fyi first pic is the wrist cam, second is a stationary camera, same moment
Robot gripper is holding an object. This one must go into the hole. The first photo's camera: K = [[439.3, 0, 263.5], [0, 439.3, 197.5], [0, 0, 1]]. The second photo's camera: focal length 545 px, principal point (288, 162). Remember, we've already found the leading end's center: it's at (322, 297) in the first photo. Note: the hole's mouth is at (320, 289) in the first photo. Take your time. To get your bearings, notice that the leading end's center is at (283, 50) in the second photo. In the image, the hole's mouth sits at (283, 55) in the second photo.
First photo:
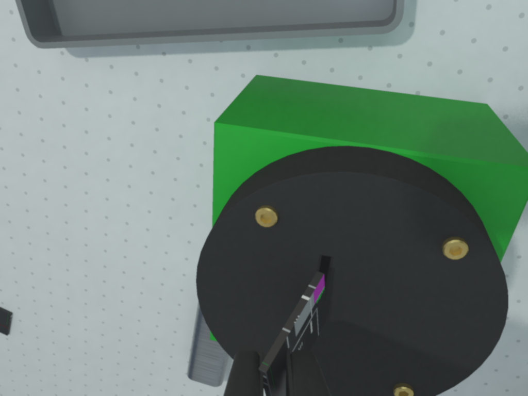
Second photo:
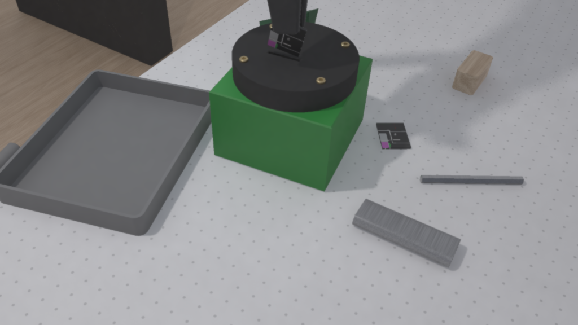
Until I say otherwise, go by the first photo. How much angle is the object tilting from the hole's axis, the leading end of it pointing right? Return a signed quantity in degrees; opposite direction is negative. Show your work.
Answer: Leading end at (322, 297)
30 mm back along its center line: (271, 386)
If it were straight, that would be at (312, 382)
The difference has a component of 40.7 px left
At about 4.11 px/mm, that's 40.7 / 4.11 = 9.9 mm
Its tail end leans asin(9.9 / 30) = 19° that way, so its leading end points right
So: 19

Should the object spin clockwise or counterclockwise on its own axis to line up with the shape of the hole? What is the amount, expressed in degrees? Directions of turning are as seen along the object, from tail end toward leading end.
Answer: 6° clockwise

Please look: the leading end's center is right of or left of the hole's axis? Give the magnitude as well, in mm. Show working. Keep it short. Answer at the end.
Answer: Leading end at (322, 297), hole at (320, 289)
Gap along the axis ≈ 4.2 mm
Pushed straight in, it lands at (323, 287)
Its miss has a component of 2.5 px right
Scale that way ≈ 3.33 px/mm
Offset = 2.5 / 3.33 = 0.8 mm
So: 0.8 mm right

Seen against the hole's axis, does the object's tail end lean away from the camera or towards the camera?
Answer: away

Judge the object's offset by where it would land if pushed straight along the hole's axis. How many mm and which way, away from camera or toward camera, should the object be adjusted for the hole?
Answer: 0.9 mm away from the camera.

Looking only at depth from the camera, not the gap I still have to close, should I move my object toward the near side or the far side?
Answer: Toward the far side.
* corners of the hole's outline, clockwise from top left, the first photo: (321, 256), (331, 258), (319, 320), (310, 318)
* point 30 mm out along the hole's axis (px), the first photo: (310, 369)
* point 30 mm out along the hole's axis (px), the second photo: (285, 18)
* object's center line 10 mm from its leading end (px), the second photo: (285, 42)
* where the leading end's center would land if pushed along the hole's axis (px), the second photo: (283, 55)
